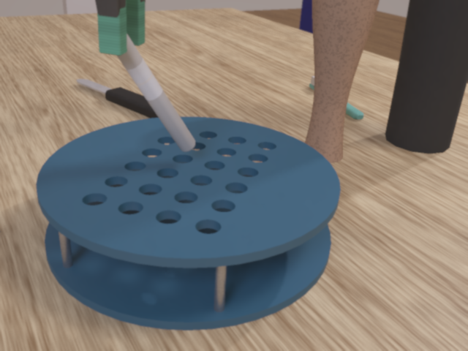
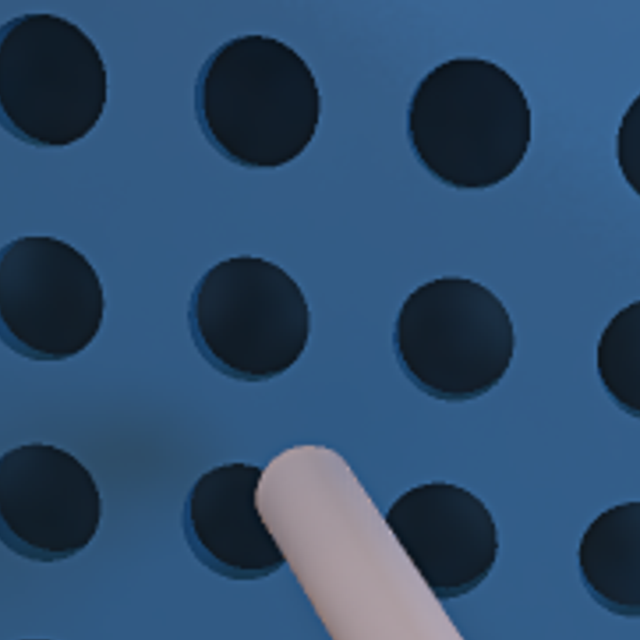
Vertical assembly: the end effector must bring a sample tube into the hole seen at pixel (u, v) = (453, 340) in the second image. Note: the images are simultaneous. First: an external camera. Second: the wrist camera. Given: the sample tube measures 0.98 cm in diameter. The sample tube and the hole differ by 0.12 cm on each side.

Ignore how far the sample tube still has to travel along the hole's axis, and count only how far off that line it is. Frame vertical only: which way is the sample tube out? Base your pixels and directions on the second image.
Toward the bottom

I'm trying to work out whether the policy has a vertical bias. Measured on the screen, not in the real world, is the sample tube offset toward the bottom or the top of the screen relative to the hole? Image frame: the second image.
Bottom

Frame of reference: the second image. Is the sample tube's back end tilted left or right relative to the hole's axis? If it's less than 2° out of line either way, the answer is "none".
right

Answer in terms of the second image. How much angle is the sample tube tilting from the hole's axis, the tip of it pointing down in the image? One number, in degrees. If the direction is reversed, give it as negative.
-20

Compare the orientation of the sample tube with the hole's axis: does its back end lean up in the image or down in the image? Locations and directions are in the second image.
down

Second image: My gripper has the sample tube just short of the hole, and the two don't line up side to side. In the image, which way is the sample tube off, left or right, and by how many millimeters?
Left, 14.2 mm

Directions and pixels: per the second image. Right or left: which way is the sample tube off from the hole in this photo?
It's off to the left.
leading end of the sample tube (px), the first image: x=188, y=146
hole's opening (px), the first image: x=201, y=180
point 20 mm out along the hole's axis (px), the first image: x=202, y=147
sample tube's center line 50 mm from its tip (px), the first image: x=144, y=79
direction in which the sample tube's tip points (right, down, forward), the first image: [0.38, 0.63, 0.67]
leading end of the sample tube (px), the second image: x=301, y=486
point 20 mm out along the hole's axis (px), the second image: x=439, y=367
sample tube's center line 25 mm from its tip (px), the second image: x=388, y=626
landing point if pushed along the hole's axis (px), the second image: x=318, y=462
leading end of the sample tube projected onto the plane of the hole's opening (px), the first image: x=188, y=166

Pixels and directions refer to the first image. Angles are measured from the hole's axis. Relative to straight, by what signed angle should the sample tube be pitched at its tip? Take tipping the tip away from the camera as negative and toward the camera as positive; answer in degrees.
+18°
